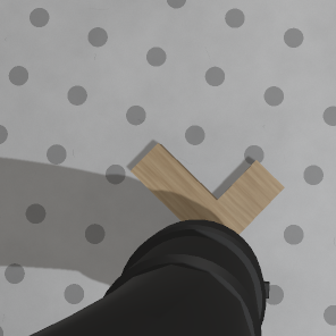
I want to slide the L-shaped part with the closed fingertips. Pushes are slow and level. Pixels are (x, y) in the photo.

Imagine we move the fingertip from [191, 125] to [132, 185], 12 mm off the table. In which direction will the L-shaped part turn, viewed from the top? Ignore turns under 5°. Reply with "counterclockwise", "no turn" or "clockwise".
counterclockwise
